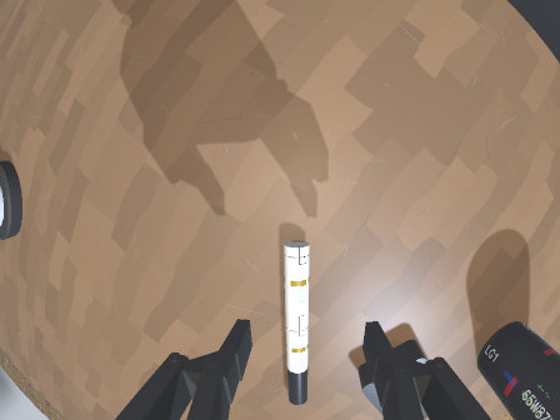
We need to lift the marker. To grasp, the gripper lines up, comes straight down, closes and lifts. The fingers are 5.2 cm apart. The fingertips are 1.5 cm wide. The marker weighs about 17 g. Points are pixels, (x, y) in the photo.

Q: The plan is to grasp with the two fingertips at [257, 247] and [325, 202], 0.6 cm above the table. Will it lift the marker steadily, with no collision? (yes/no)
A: no
